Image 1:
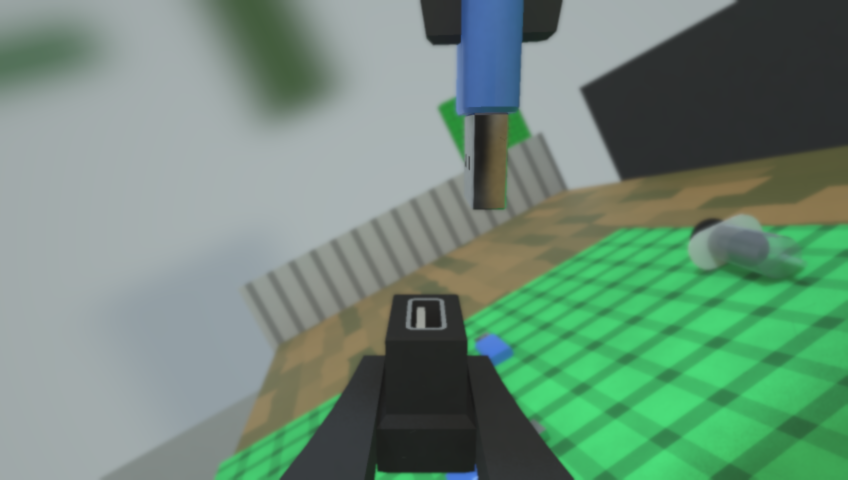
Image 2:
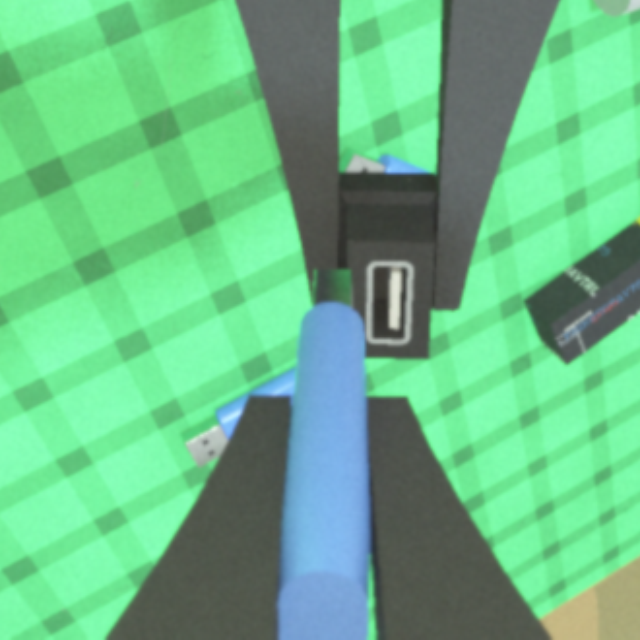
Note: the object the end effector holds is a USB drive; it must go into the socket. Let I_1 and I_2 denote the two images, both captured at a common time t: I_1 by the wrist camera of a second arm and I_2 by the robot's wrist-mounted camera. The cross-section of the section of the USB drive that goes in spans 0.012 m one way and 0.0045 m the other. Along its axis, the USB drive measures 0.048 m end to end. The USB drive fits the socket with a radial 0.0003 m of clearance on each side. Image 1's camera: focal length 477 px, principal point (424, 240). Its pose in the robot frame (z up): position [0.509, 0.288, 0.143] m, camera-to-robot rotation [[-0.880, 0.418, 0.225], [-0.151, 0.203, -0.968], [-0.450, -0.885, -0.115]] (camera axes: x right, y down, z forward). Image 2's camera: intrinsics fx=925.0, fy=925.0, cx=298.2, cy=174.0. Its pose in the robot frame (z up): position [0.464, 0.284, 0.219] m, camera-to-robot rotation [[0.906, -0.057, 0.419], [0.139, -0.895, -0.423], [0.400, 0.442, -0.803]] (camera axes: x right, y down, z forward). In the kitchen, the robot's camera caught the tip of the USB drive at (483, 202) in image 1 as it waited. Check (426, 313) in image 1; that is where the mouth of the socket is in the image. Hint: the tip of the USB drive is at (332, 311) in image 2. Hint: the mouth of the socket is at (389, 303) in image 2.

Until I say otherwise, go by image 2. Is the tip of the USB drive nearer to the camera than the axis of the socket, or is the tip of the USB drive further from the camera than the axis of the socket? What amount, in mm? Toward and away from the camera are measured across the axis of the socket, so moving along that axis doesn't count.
11.6 mm nearer
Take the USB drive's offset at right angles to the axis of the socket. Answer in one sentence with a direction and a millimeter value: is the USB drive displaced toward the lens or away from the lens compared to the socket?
It is displaced 11.6 mm toward the lens.
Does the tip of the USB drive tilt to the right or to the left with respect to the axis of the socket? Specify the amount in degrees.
0.5 deg left
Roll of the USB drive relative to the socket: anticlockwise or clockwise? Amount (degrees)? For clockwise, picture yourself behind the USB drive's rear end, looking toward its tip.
0.0 deg
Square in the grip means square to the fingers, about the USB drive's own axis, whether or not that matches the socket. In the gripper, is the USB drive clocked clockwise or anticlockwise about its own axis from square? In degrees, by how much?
0.1 deg anticlockwise
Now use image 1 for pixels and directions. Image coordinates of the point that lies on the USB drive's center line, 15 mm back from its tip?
(485, 90)
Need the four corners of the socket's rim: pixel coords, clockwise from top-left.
(412, 300), (439, 300), (442, 328), (410, 328)
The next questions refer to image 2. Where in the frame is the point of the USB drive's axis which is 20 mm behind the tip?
(330, 414)
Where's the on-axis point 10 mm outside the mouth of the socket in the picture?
(391, 341)
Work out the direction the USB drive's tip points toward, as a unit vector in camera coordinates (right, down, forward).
[0.05, -0.40, 0.92]
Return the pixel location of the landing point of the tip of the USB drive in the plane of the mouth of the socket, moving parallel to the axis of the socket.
(336, 233)
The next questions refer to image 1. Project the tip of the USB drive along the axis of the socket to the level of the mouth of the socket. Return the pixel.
(479, 342)
